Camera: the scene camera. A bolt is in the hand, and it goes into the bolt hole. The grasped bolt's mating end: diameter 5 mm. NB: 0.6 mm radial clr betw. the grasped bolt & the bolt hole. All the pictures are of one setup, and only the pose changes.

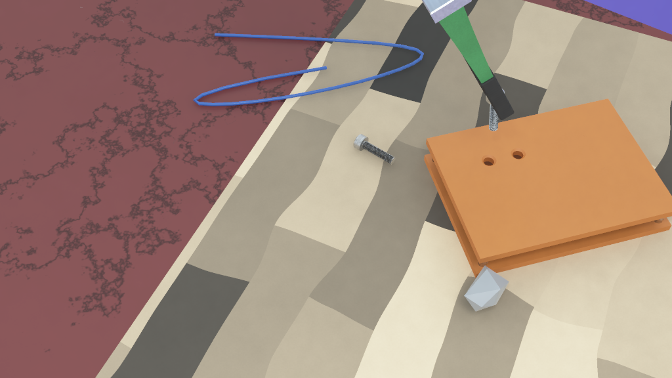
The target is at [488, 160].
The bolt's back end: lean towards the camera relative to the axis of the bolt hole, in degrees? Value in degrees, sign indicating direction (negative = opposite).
-2

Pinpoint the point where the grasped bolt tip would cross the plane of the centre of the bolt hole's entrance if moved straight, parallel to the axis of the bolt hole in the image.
[486, 161]

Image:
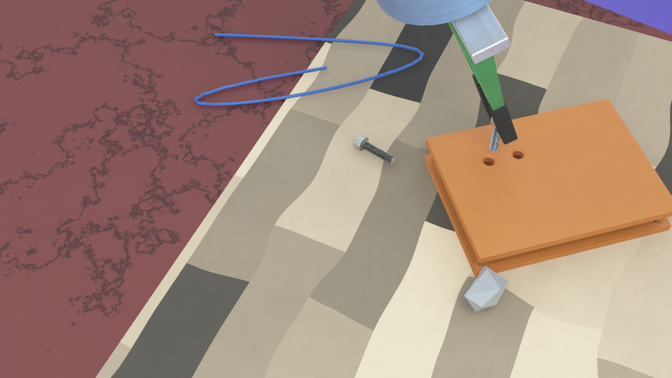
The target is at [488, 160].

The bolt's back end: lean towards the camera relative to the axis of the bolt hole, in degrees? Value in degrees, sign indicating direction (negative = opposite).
-1

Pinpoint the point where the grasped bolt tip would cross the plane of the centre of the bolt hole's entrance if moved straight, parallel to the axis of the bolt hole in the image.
[491, 154]

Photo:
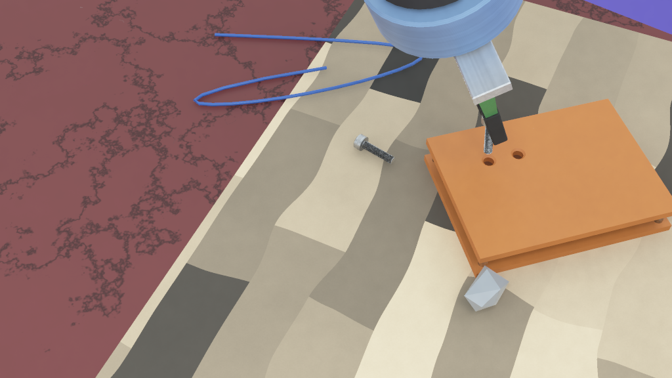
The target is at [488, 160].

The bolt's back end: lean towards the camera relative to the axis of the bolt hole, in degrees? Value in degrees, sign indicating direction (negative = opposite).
-7

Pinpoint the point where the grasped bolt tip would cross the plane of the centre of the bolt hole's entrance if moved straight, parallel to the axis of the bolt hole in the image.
[485, 161]

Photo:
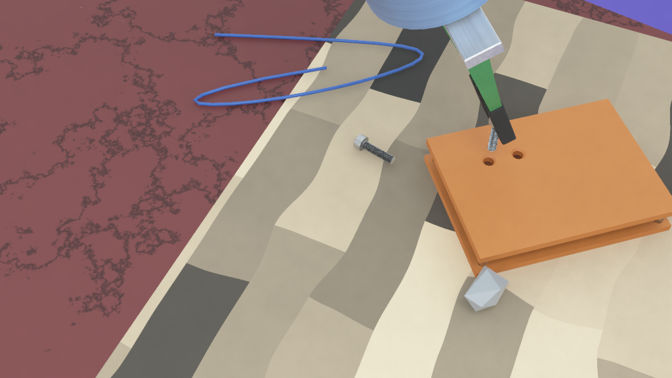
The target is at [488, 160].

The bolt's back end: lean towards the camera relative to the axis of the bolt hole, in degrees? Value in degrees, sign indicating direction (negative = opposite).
0

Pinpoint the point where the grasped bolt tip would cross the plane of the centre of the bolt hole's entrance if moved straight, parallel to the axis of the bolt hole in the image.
[488, 160]

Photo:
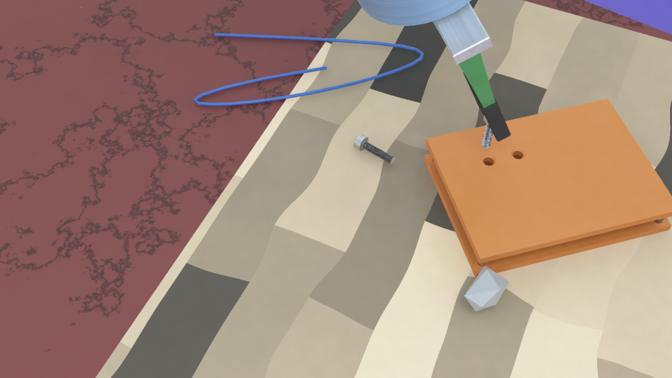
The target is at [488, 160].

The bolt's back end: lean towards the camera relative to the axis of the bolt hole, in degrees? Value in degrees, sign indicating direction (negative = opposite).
0

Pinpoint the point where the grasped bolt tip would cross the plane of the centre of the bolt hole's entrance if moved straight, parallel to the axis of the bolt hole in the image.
[483, 157]

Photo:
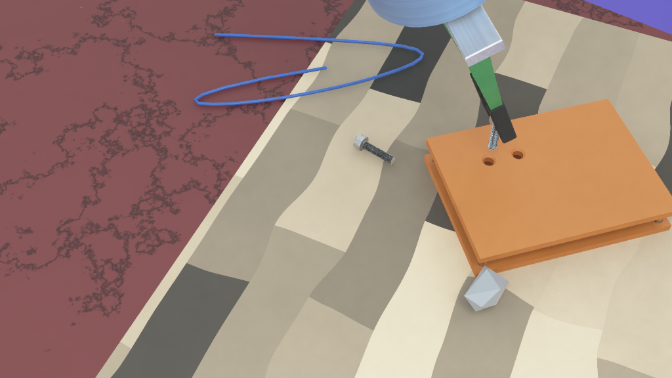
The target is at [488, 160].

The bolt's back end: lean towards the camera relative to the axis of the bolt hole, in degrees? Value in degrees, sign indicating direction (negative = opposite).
0

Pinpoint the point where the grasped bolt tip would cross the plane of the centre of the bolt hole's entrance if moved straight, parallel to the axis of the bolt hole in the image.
[489, 160]

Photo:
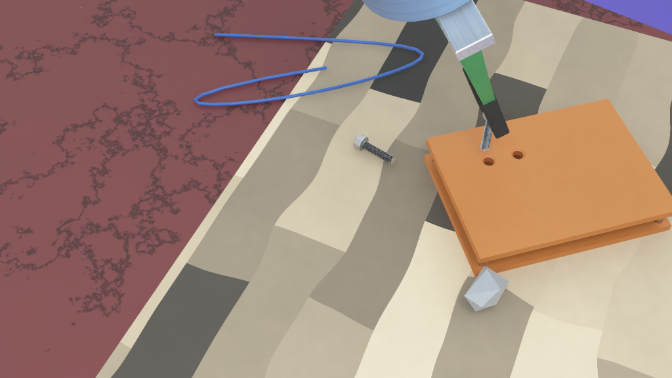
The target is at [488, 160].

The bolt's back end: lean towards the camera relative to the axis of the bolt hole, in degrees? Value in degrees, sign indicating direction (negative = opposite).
-11

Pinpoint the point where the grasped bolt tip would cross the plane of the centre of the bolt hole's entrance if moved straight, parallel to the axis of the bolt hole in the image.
[481, 161]

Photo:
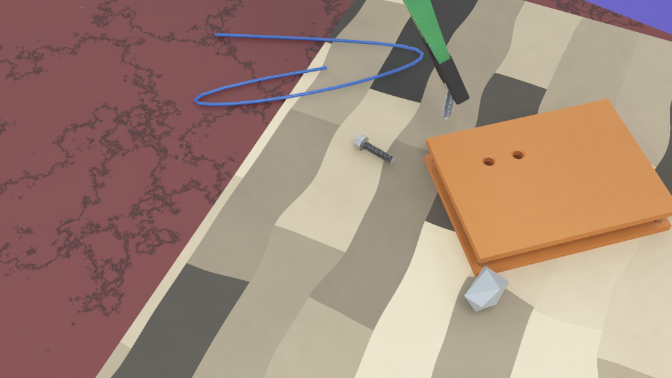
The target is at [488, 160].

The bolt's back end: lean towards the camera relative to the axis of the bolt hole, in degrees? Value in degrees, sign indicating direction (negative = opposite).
-7

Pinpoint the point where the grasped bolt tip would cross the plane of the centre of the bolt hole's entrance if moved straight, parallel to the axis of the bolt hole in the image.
[444, 129]
